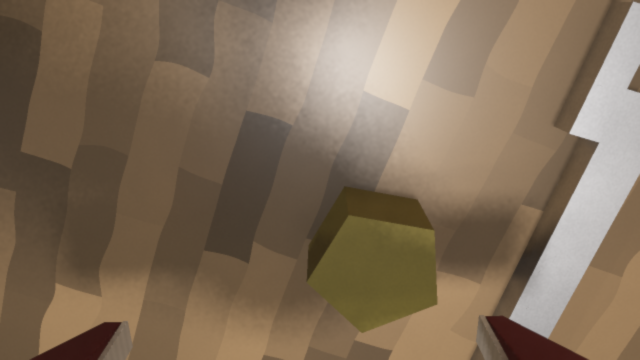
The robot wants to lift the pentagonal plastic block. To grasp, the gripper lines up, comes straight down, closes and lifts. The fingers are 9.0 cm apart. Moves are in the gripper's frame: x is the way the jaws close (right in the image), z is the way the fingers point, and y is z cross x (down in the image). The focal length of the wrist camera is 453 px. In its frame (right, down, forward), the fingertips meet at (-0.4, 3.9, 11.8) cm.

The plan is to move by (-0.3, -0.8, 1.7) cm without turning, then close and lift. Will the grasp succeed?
Yes

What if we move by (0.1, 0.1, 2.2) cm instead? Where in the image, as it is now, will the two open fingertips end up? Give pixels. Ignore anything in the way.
(164, 288) and (457, 283)

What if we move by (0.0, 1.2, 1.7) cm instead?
(159, 330) and (454, 325)
